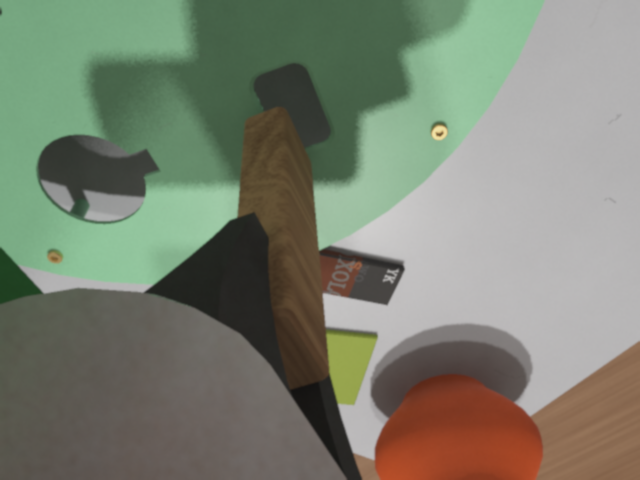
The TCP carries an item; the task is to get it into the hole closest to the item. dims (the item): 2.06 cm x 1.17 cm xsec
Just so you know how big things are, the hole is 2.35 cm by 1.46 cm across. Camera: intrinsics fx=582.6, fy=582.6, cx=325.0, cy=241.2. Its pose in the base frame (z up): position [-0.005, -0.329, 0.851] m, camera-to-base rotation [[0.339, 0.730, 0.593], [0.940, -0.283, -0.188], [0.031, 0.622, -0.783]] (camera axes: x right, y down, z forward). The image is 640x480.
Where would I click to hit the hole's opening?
(293,111)
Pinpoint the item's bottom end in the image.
(278,143)
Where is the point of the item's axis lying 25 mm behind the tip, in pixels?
(279,199)
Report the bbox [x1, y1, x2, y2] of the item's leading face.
[246, 107, 309, 176]
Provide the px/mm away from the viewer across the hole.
3.6
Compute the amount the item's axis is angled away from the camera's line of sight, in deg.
31 deg
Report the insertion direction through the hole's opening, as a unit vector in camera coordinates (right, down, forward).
[-0.03, -0.62, 0.78]
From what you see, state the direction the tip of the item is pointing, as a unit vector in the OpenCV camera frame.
[-0.07, -0.64, 0.76]
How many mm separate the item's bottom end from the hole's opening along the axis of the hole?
1.6 mm
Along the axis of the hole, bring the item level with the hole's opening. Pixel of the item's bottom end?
(279,140)
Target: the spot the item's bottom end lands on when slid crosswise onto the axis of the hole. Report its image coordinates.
(293,114)
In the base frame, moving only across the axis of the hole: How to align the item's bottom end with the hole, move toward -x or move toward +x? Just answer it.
-x
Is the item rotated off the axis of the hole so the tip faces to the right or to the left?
left
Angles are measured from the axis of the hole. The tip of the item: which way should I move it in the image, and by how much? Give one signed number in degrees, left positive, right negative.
-2°
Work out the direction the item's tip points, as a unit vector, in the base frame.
[-0.04, -0.02, -1.00]
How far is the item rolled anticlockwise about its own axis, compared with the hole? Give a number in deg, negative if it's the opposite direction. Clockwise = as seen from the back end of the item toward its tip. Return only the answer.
+1
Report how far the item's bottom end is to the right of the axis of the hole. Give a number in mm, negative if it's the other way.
-3.3
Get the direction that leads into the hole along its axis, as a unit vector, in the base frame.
[0.00, 0.00, -1.00]
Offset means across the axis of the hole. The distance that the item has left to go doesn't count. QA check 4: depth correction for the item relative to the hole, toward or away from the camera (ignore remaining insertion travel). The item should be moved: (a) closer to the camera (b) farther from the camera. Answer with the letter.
a
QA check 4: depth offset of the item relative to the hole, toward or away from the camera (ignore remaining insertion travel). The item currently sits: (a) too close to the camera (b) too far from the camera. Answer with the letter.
b
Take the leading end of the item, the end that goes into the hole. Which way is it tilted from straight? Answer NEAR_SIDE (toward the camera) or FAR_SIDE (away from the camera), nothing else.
NEAR_SIDE
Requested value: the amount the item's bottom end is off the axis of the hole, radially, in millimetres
9.2 mm
